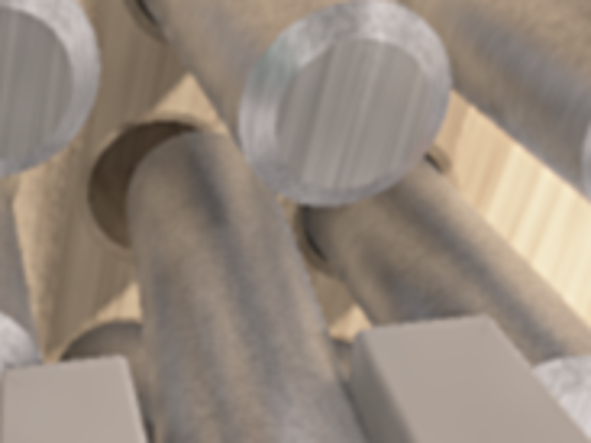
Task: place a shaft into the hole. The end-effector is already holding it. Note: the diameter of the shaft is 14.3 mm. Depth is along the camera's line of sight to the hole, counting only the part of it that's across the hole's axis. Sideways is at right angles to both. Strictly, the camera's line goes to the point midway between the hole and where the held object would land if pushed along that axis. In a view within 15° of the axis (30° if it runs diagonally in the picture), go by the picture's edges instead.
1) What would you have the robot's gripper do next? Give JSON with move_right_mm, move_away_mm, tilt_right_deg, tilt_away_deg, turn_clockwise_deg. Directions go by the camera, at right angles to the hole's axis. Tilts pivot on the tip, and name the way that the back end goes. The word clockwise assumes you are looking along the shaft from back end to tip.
{"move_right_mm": -3.4, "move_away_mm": 2.0, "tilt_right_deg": 5, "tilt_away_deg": 2, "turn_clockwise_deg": 0}
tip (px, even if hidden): (196, 191)
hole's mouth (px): (159, 191)
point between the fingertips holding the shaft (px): (235, 430)
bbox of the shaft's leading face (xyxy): [145, 143, 247, 238]
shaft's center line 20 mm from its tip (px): (217, 275)
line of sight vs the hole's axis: 23°
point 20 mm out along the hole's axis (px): (192, 264)

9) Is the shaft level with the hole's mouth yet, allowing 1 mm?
no
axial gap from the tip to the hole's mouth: 9.4 mm
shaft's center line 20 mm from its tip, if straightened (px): (237, 271)
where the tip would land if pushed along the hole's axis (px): (180, 161)
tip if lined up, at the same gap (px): (173, 223)
